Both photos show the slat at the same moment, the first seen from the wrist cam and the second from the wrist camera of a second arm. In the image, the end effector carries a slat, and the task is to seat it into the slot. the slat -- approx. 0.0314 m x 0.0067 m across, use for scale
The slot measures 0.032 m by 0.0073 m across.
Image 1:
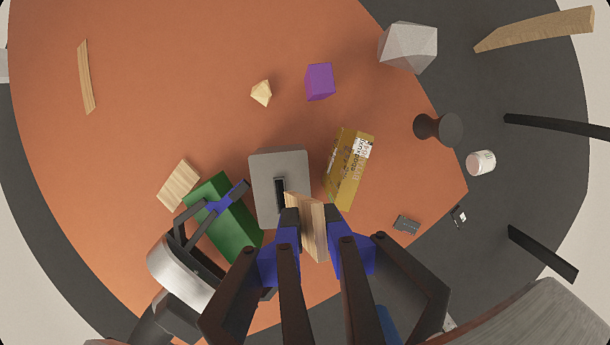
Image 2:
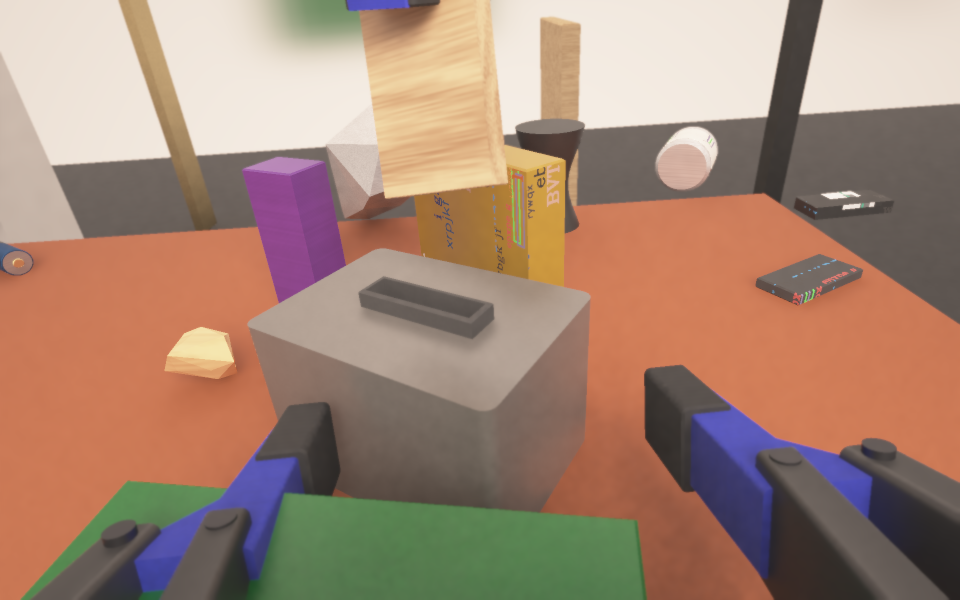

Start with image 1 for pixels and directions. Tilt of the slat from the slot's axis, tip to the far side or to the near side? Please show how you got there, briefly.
Tip at x=290, y=210
50 mm back along its center line: x=309, y=225
If it were straight, that would be at x=290, y=245
The difference has a component of 18.6 px to the near side
At about 1.48 px/mm, that's 18.6 / 1.48 = 12.6 mm
Its tail end leans asin(12.6 / 50) = 15° that way, so its tip points to the far side
So: Far side
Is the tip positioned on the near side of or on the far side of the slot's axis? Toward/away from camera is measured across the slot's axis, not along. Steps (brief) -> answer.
Image 1: tip at x=290, y=210, slot at x=280, y=196
Image 2: tip at x=443, y=191, slot at x=423, y=296
Let g be the gap along the axis, d the offset away from image 1's camera, and s the offset to the right in image 1
s ≈ 8.8 mm
In image 1 it looks 9.9 mm out along the axis: 0.36 g + 0.93 d - 0.06 s = 9.9
In image 2 it looks 23.9 mm out along the axis: 0.88 g - 0.37 d + 0.3 s = 23.9
Solving: g = 24.8 mm, d = 1.6 mm
So: Far side
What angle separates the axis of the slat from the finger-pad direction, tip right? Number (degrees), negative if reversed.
-14
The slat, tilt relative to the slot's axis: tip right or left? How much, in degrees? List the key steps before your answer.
Tip at x=290, y=210
50 mm back along its center line: x=309, y=225
If it were straight, that would be at x=290, y=245
The difference has a component of 17.7 px right
At about 1.74 px/mm, that's 17.7 / 1.74 = 10.2 mm
Its tail end leans asin(10.2 / 50) = 12° that way, so its tip points left
So: Left, 12°
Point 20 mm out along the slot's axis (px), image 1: x=279, y=205
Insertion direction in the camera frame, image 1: [-0.06, -0.25, 0.97]
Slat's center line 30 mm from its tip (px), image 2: x=427, y=57
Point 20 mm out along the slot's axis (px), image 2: x=413, y=221
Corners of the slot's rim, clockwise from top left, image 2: x=365, y=289, x=383, y=278, x=485, y=303, x=469, y=318
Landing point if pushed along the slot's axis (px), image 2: x=452, y=285
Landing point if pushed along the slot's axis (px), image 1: x=290, y=199
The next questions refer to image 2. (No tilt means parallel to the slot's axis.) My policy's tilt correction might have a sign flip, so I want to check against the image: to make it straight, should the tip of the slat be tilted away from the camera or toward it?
The tip should be tilted away from the camera.
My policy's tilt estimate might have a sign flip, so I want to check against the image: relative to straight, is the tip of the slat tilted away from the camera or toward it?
The tip is tilted toward the camera.
